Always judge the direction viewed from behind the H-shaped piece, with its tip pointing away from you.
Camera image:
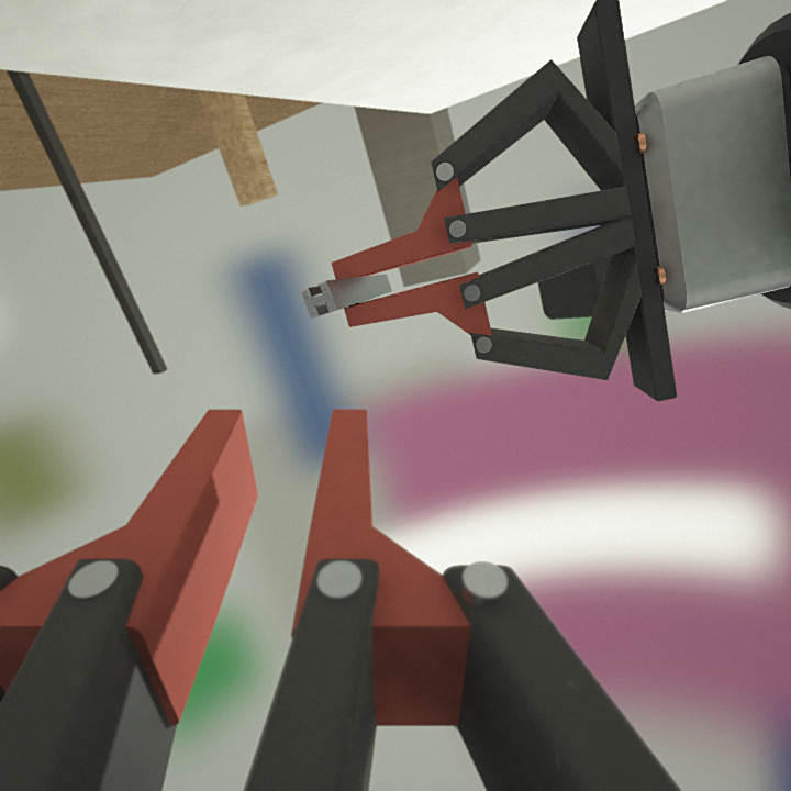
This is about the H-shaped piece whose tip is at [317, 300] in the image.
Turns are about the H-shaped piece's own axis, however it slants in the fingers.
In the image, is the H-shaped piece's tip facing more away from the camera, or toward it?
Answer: Toward
